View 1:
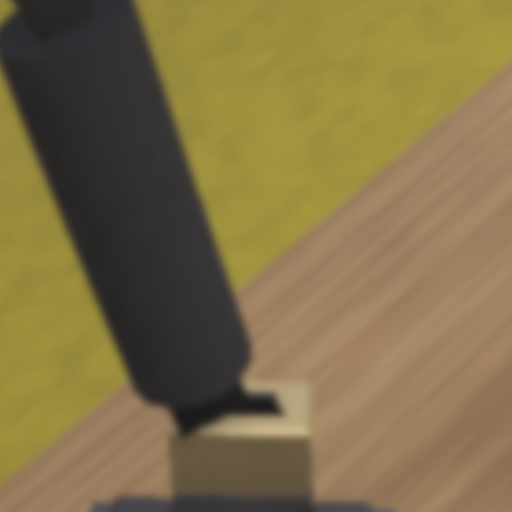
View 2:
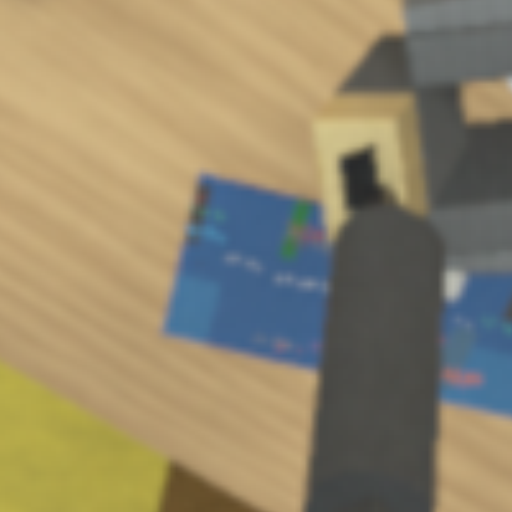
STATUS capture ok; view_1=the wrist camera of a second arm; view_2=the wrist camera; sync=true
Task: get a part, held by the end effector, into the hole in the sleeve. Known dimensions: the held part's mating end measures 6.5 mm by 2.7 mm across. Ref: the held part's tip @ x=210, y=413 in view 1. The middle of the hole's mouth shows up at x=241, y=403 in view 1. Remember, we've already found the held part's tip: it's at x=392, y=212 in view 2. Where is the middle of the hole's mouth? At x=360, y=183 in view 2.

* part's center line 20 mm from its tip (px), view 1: x=139, y=229
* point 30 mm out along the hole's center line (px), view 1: x=231, y=74
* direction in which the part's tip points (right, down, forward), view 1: [0.21, 0.81, 0.55]
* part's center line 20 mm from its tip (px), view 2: x=381, y=358
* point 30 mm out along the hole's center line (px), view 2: x=254, y=340
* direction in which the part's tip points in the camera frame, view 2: [0.02, -0.54, 0.84]
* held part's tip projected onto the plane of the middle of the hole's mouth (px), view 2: x=395, y=207
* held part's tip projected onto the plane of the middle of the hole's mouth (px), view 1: x=211, y=424

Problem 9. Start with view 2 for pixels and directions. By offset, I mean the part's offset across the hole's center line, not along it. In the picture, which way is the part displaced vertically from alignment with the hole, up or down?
Down

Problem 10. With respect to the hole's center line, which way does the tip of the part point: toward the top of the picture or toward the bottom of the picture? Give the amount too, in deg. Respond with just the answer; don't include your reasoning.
11° up

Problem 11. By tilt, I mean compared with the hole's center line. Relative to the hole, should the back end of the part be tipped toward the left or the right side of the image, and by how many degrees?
Toward the left side, 12 degrees

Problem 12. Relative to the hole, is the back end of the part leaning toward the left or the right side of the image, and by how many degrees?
Toward the right side, 12 degrees

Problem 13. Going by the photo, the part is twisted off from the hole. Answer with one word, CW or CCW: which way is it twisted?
CCW

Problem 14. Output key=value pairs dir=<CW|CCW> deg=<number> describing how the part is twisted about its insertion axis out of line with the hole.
dir=CCW deg=25

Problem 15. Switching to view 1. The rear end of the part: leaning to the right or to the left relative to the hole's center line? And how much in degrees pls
13° left

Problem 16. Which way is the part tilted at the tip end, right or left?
Right
